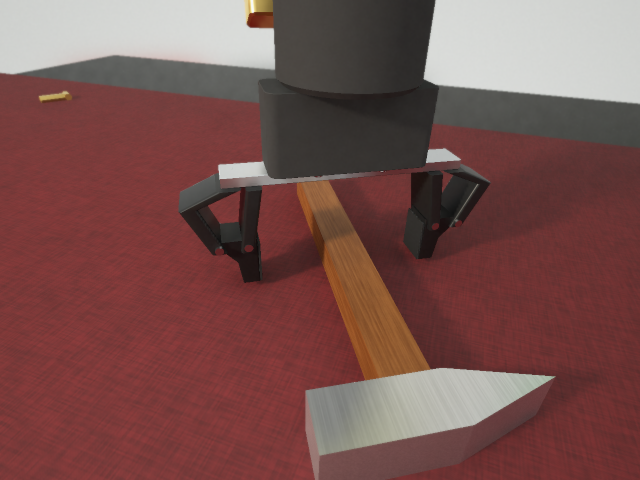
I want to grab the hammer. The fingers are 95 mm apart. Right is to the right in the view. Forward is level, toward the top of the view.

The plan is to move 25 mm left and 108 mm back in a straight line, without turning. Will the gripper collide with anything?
Yes
